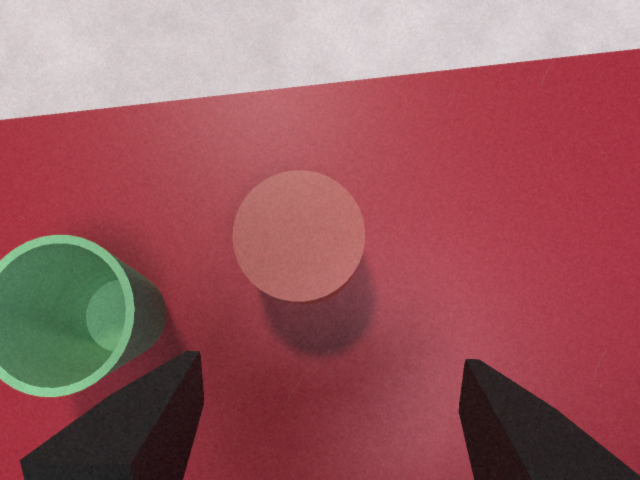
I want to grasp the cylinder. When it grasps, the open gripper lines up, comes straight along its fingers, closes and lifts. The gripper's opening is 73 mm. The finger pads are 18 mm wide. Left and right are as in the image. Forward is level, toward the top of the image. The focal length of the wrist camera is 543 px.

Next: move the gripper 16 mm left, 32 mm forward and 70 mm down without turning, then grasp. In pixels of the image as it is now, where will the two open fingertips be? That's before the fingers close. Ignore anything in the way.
(207, 280) and (381, 285)

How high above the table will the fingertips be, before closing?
65 mm

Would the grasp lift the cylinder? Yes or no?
No

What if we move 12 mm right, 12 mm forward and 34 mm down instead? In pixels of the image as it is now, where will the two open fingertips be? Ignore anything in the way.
(259, 332) and (470, 338)

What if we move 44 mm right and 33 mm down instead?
(354, 366) and (570, 373)
